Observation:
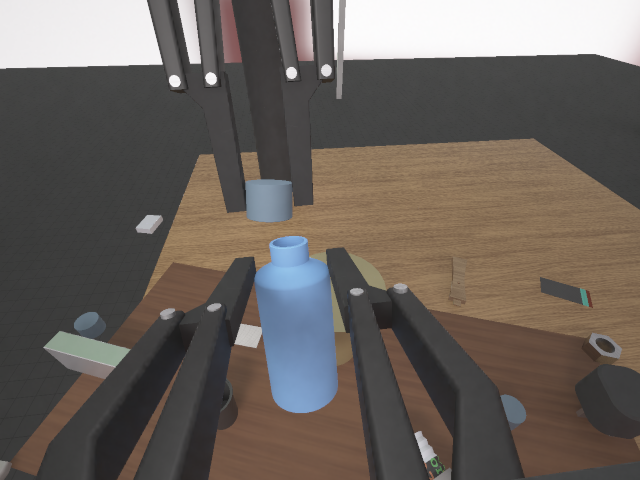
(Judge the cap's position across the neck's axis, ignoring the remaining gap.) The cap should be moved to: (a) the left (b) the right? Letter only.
b
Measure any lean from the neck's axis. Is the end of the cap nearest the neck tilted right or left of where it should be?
left
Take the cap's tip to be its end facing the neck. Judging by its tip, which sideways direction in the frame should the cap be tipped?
Right
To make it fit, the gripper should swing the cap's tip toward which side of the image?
Right
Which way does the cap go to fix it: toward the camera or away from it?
Toward the camera, 10.0 mm.
